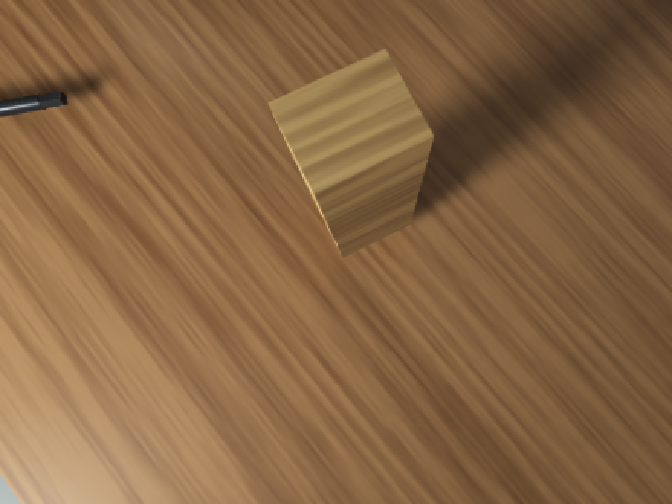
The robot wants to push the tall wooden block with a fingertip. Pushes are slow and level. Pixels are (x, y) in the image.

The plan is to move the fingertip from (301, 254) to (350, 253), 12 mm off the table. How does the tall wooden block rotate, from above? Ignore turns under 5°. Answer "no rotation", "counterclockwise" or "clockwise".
counterclockwise
